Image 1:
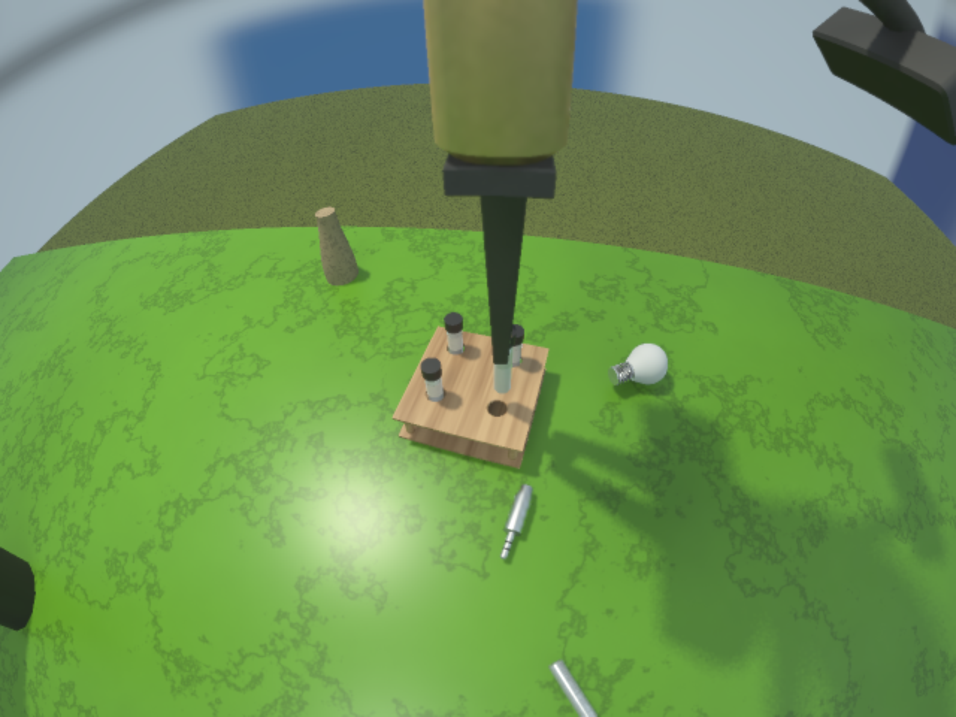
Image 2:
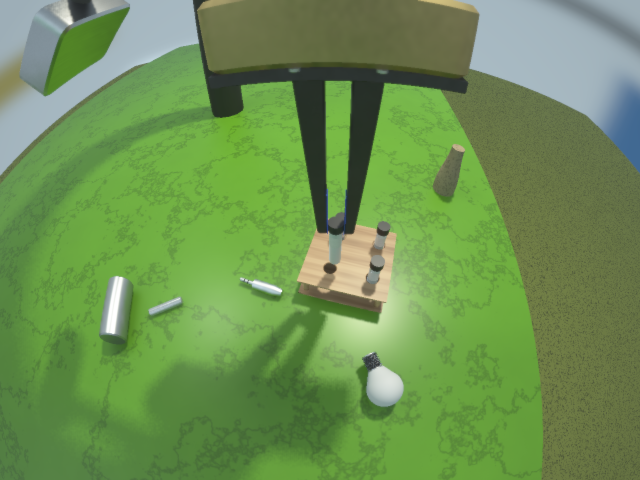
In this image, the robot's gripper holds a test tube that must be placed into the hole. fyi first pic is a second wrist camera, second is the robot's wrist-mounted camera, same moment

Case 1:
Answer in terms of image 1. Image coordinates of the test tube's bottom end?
[502, 387]
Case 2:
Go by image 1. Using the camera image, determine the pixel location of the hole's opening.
[497, 407]
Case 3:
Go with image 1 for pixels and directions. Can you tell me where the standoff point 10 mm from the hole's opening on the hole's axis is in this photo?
[497, 396]
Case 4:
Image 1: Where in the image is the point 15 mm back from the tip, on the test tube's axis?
[502, 369]
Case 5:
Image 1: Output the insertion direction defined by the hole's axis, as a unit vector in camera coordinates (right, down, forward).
[0.02, 0.65, 0.76]
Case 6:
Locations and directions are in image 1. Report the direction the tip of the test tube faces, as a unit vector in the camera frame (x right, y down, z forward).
[0.02, 0.62, 0.78]
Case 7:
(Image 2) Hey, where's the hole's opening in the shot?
[330, 267]
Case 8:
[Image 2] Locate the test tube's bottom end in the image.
[334, 260]
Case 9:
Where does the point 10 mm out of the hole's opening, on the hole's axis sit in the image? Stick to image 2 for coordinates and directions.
[330, 260]
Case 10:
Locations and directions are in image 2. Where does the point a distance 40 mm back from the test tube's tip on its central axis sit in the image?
[335, 224]
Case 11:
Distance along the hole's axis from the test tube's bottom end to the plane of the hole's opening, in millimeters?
13.8 mm
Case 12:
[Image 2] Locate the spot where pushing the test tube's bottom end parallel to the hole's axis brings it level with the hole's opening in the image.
[333, 270]
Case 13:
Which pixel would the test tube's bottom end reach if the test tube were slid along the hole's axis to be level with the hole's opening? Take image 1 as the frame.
[501, 403]
